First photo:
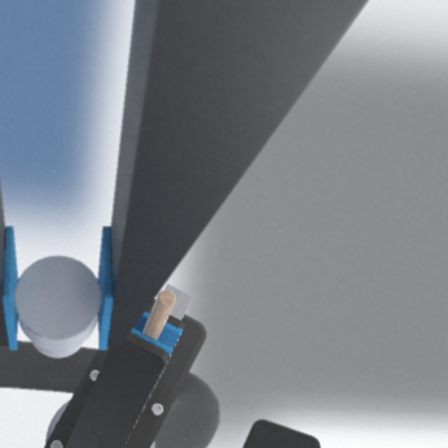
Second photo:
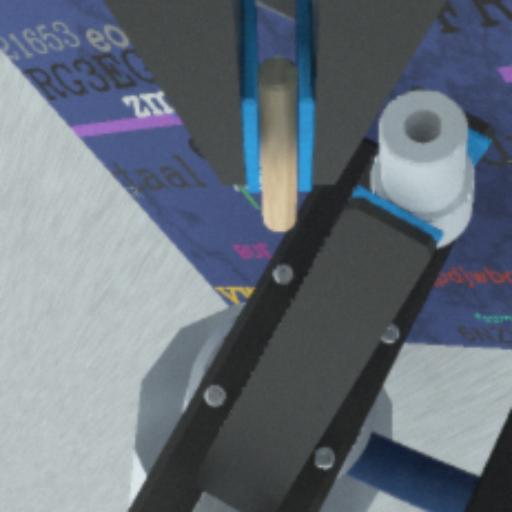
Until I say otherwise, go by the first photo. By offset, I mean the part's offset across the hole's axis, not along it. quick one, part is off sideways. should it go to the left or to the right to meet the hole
to the left
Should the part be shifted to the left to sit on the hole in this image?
Yes
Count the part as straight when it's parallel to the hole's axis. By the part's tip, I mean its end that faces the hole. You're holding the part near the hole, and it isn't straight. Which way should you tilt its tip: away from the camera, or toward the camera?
toward
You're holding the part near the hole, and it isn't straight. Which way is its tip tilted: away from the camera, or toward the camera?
away
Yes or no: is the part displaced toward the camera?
No
